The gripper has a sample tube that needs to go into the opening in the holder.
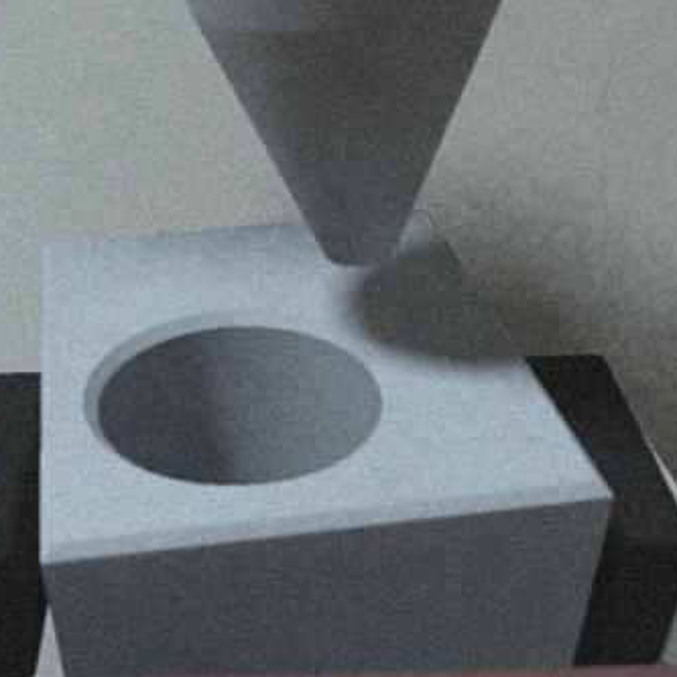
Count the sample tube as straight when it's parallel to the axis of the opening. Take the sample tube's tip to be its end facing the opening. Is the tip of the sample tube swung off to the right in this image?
Yes.
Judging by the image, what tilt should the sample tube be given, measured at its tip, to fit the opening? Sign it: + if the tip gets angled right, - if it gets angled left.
-5°
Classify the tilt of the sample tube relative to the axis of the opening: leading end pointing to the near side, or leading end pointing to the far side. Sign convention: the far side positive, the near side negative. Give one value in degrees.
-1
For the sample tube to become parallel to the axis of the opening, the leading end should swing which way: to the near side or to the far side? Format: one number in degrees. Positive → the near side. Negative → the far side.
-1
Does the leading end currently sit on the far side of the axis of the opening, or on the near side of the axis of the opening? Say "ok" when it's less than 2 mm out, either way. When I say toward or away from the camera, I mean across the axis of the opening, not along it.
Far side
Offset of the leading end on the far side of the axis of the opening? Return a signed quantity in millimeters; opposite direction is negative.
7.7
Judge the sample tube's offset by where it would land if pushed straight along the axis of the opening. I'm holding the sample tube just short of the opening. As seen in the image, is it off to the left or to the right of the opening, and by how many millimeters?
To the right, 10.7 mm
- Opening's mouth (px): (238, 388)
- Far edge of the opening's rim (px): (244, 315)
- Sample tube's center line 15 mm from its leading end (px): (351, 79)
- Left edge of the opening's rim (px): (97, 388)
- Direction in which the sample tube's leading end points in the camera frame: [0.11, 0.78, 0.62]
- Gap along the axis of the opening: 9.5 mm
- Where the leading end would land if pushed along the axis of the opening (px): (355, 342)
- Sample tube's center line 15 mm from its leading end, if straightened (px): (366, 79)
